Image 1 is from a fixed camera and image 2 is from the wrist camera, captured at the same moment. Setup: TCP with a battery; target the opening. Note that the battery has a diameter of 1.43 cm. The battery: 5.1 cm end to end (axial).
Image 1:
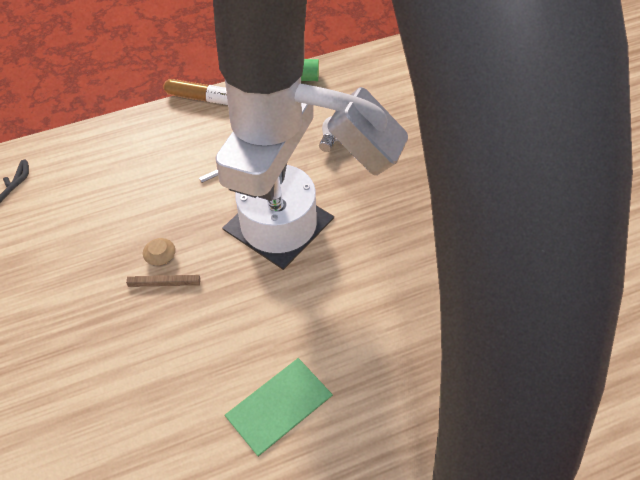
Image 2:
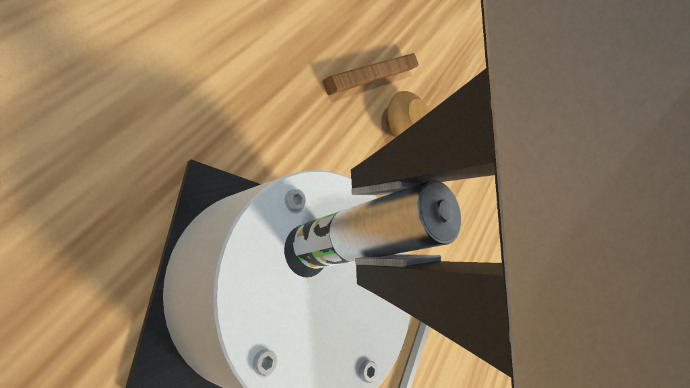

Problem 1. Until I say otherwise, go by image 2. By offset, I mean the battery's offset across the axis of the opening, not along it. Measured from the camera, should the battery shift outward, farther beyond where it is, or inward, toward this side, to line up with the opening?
Inward
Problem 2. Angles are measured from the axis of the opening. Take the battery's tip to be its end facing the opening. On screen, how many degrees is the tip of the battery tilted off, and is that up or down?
5°, down
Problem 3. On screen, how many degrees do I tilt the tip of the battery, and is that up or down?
5°, up
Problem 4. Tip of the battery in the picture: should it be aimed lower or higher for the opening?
higher
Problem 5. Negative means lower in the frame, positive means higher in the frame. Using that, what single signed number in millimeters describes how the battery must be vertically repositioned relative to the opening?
-1.5 mm
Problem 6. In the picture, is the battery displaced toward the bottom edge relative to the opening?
No
